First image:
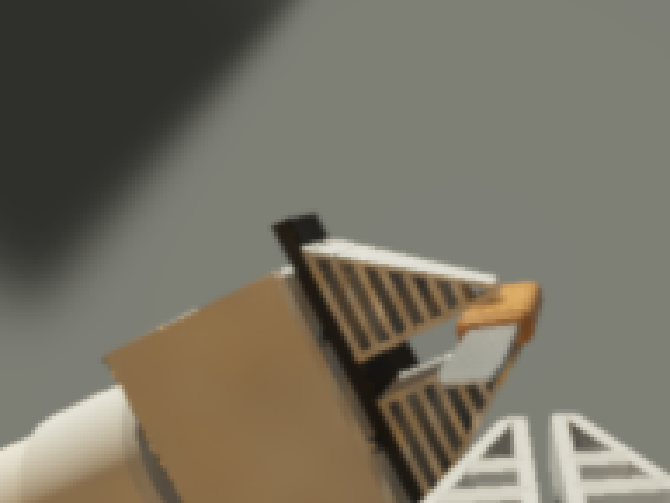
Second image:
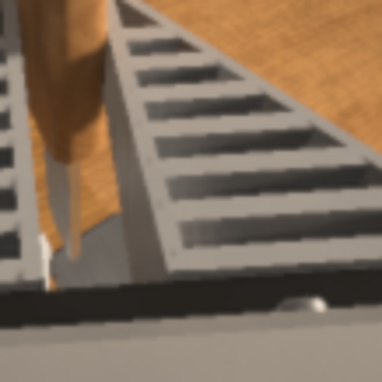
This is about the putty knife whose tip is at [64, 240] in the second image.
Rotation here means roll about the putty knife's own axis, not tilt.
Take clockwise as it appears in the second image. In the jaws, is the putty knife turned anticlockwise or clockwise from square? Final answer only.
anticlockwise
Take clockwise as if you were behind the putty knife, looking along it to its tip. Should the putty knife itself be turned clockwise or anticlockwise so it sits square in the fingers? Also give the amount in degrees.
clockwise, 17°
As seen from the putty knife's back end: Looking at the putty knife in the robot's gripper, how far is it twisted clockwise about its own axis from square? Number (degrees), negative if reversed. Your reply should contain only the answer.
-17
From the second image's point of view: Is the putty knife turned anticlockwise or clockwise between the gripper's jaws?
anticlockwise
